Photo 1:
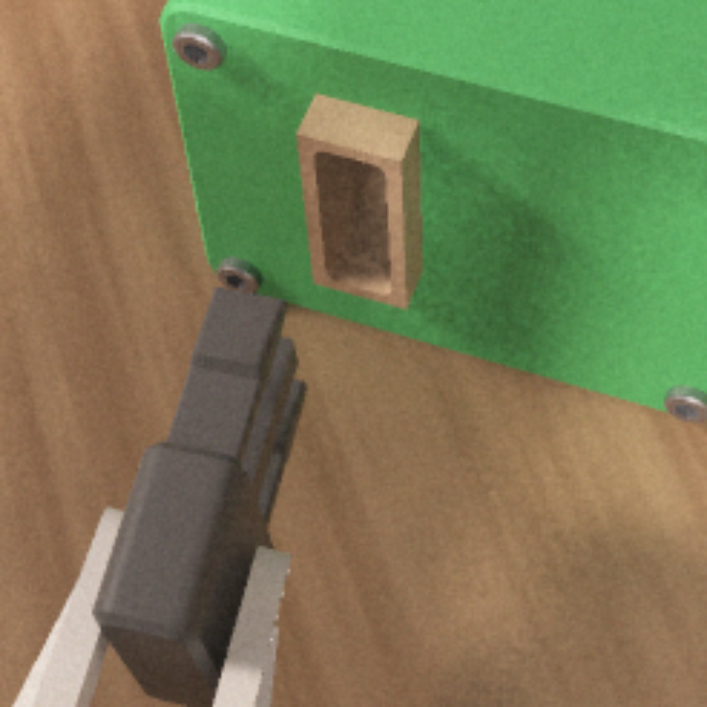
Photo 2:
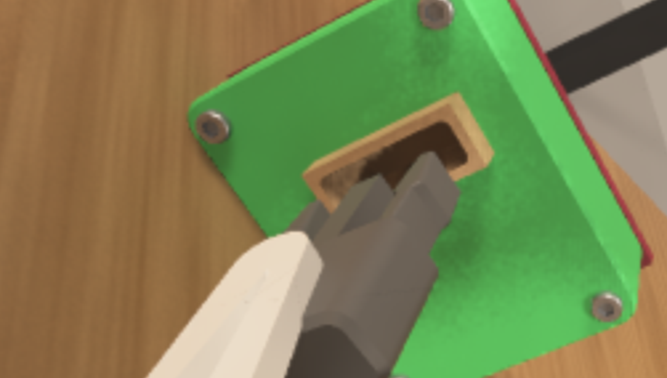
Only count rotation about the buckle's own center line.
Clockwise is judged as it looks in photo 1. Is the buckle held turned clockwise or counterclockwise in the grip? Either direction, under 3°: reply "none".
counterclockwise

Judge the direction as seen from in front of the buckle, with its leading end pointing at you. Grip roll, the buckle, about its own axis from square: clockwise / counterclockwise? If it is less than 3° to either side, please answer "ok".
clockwise

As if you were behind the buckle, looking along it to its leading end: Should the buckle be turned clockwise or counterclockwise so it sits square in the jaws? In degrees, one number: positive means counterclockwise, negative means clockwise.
-10
